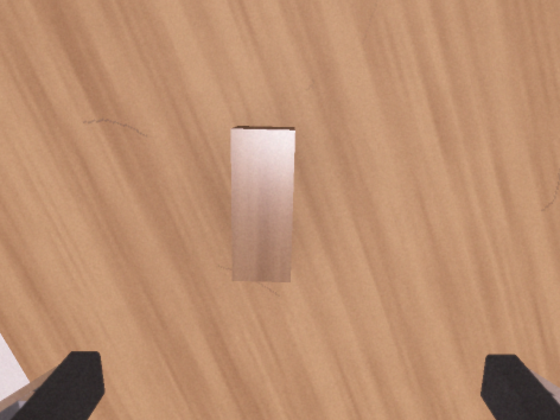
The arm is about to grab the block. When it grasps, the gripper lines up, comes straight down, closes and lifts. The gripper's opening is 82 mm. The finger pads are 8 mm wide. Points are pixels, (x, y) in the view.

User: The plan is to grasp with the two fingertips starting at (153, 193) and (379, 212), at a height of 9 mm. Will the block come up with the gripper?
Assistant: Yes.
